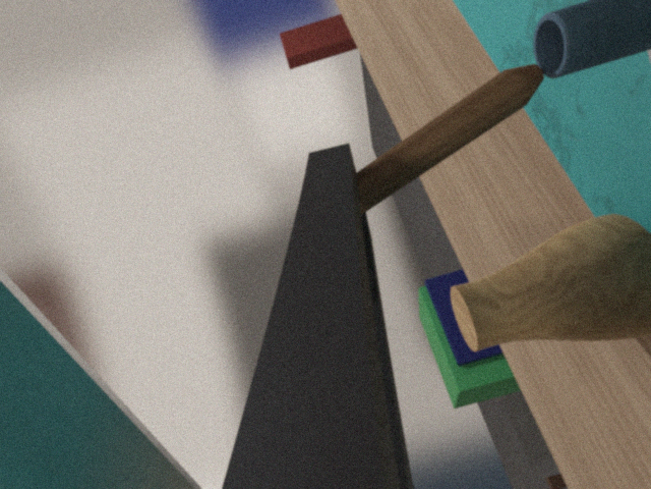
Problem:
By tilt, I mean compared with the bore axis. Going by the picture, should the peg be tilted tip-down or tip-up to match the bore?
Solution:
tip-down

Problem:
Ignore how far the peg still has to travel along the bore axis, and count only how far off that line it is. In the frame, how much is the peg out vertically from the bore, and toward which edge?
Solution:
4.8 mm, toward the bottom edge

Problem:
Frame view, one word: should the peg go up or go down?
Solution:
up

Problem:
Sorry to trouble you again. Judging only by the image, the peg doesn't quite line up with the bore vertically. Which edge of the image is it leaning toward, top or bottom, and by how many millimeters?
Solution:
Bottom, 4.8 mm

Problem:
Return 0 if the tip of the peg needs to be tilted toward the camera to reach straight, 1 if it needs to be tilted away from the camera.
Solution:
1

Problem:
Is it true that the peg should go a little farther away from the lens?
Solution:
No
